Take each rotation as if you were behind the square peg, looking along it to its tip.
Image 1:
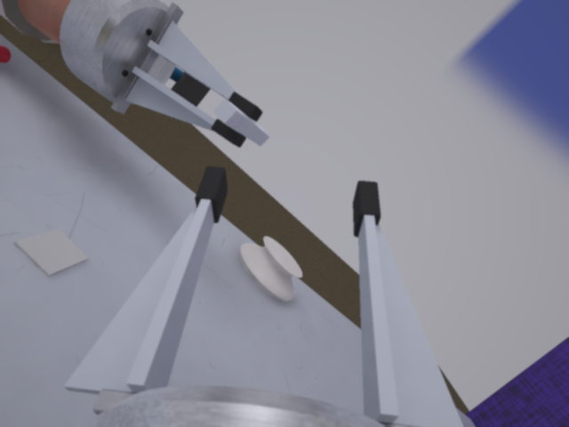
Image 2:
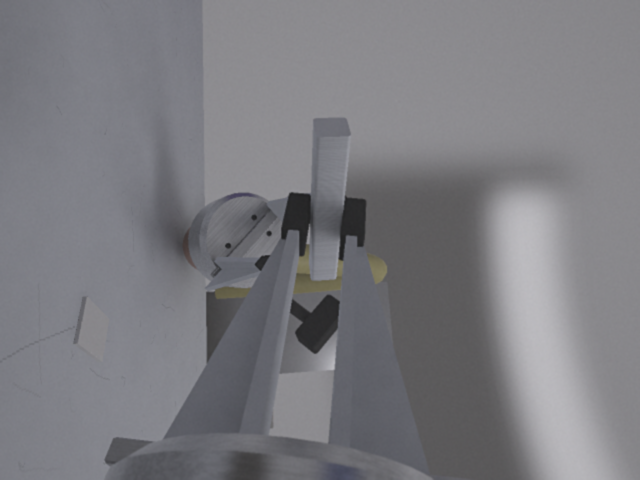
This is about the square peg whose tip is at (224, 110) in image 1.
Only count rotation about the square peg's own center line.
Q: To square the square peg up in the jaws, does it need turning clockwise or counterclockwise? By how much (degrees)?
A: clockwise, 12°
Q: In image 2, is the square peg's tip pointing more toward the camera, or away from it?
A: away
